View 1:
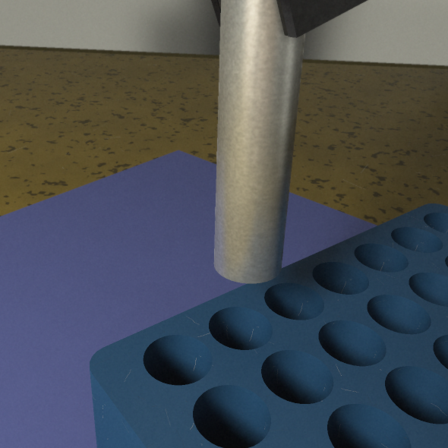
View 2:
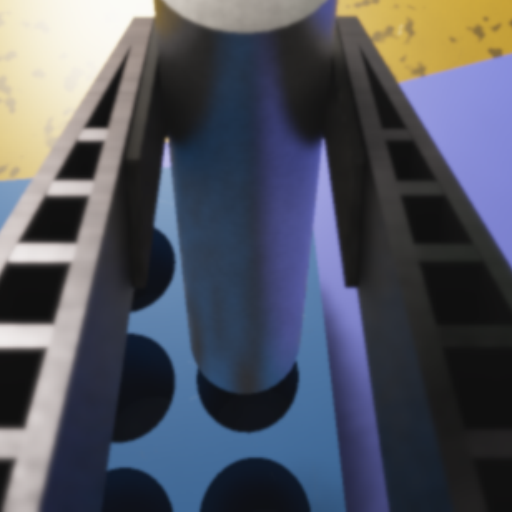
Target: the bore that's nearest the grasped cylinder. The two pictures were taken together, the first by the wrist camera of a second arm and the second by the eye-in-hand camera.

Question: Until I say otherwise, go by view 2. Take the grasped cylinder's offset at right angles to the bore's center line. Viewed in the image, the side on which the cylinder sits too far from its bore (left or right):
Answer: Right
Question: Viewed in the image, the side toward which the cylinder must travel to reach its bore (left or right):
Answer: Left
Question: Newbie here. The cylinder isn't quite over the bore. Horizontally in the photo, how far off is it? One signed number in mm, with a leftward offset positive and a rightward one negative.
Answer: -0.9 mm
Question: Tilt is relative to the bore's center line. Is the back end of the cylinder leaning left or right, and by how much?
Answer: Right, 4°
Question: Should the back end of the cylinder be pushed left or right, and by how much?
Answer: Left, 4°
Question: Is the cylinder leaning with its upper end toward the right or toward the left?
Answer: Its upper end is leaning toward the right.
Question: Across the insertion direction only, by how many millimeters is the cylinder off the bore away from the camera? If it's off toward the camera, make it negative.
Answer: -1.0 mm
